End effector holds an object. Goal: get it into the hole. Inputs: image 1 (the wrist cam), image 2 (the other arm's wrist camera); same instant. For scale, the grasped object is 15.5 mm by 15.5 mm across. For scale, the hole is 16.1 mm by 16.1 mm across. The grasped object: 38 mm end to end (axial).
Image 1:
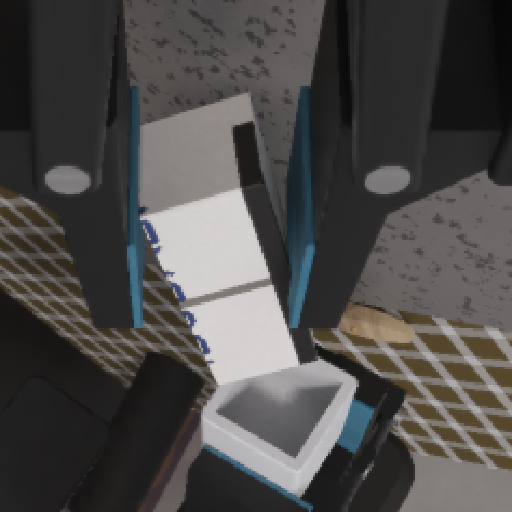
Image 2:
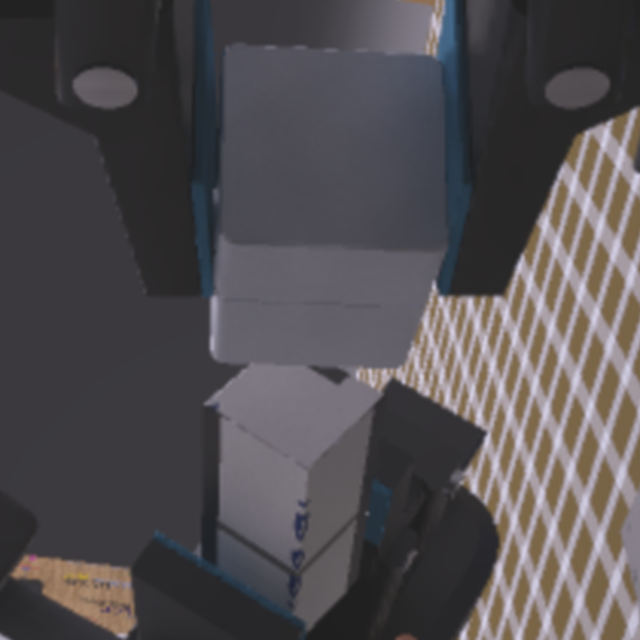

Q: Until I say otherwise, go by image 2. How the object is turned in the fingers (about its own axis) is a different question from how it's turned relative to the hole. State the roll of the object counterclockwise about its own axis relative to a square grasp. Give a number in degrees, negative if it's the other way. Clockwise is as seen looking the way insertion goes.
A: +5.2

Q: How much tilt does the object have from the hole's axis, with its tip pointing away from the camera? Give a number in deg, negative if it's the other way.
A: +17.9

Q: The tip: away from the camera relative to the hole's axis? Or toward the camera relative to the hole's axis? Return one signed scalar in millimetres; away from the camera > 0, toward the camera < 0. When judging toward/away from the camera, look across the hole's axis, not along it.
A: -4.6

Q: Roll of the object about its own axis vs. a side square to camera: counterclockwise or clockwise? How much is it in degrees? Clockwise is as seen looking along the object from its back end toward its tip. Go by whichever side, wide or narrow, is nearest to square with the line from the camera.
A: Counterclockwise, 33.9°

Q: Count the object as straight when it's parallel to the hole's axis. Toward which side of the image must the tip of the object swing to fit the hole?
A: Right

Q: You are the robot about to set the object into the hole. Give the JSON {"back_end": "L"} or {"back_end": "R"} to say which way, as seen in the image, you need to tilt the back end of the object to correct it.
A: {"back_end": "L"}

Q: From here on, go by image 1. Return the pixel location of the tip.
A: x=261, y=333

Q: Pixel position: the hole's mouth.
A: x=279, y=397

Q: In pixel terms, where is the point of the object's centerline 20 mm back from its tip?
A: x=230, y=248

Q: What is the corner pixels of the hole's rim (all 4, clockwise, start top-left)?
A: x=263, y=338, x=343, y=383, x=295, y=458, x=215, y=412

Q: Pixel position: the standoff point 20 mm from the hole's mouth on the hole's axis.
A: x=286, y=348

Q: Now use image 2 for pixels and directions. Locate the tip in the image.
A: x=296, y=398

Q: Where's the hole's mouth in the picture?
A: x=309, y=279

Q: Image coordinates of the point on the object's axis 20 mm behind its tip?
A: x=286, y=506

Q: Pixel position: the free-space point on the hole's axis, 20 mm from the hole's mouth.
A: x=293, y=363

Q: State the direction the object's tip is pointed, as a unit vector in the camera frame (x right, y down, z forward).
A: [0.05, -0.56, -0.83]

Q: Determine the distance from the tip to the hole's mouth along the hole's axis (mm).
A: 19.8 mm

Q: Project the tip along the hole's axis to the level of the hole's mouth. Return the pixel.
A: x=312, y=319

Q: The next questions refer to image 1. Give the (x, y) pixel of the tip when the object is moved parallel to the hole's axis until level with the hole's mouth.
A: x=257, y=383

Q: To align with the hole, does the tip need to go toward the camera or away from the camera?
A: Toward

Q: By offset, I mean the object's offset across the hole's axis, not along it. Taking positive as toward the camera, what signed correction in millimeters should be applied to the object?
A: +2.3 mm
